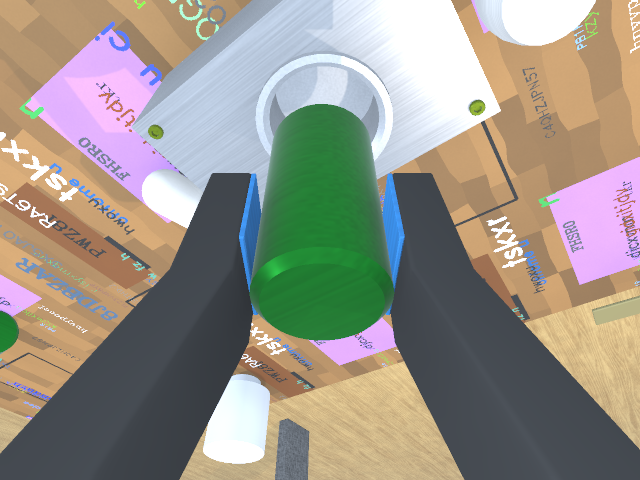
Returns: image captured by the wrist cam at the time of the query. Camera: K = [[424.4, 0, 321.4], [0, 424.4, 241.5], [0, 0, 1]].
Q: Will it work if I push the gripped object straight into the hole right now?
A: Yes. It's lined up and straight, so slide it straight in.
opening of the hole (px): (324,124)
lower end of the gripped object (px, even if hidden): (321,146)
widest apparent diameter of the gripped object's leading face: 84 px
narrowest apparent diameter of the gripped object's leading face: 73 px
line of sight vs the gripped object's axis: 31.7 degrees
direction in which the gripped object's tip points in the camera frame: [0.00, -0.70, 0.72]
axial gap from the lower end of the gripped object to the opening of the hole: 0.0111 m
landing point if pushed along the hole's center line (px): (322,127)
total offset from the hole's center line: 0.0013 m
